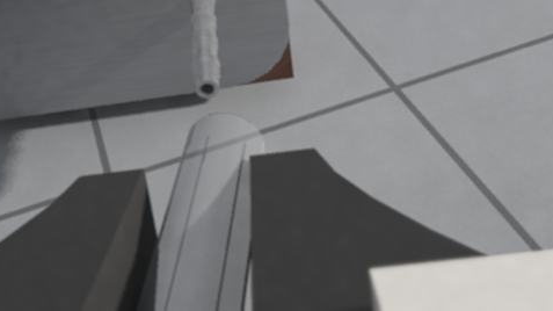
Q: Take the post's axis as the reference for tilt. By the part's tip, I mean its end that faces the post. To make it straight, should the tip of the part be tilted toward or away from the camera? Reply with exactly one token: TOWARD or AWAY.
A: TOWARD
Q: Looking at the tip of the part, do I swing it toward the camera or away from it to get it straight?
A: Toward
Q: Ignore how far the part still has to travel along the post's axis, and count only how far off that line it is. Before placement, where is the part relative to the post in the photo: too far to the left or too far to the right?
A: It's too far to the right.
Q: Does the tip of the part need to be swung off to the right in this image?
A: No.
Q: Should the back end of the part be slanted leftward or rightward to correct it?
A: It should be slanted rightward.
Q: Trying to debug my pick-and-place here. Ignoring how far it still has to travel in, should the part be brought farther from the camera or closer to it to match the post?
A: Farther
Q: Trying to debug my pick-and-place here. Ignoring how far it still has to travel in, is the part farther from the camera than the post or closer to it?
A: Closer
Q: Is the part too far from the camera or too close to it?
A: Too close to the camera, by 5.2 mm.
